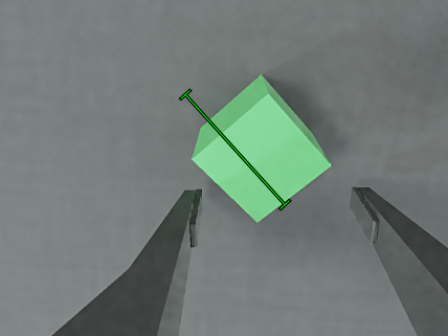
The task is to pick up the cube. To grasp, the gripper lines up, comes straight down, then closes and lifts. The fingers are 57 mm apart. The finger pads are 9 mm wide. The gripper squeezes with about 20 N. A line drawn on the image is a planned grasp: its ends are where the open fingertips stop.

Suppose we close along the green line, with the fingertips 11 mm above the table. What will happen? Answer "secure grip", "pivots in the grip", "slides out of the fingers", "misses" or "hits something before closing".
secure grip
